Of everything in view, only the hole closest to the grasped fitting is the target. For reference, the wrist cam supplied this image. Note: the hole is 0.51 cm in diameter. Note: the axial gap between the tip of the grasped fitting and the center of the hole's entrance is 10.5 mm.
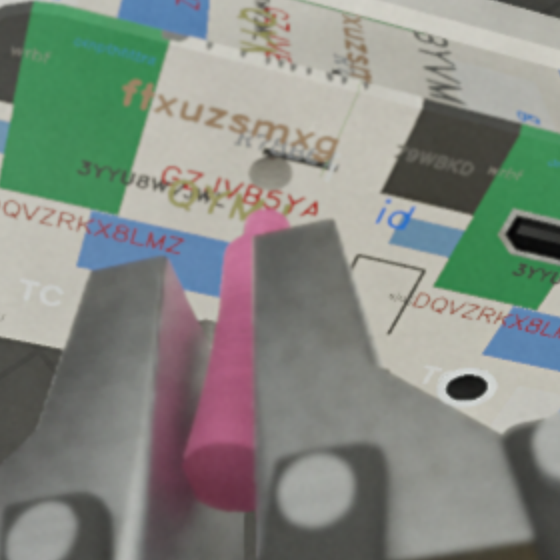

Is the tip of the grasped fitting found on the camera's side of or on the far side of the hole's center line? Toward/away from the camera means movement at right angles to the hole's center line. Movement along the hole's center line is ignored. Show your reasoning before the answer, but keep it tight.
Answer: Tip at (267, 226), hole at (270, 173)
Gap along the axis ≈ 10.5 mm
Pushed straight in, it lands at (267, 163)
Its miss has a component of 9.8 px towards the camera
Scale that way ≈ 6.84 px/mm
Offset = 9.8 / 6.84 = 1.4 mm
=> camera's side

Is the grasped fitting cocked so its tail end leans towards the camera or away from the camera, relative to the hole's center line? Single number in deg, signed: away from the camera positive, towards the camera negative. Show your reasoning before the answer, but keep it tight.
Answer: If it were straight, the grasped fitting would be seen about 42° from end-on
It's seen about 37° from end-on
Its tail end leans 42 - 37 = 5° towards the camera, so its tip points away from the camera
=> -5
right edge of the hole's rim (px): (293, 173)
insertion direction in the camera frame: [0.01, -0.57, 0.82]
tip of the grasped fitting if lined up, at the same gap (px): (271, 236)
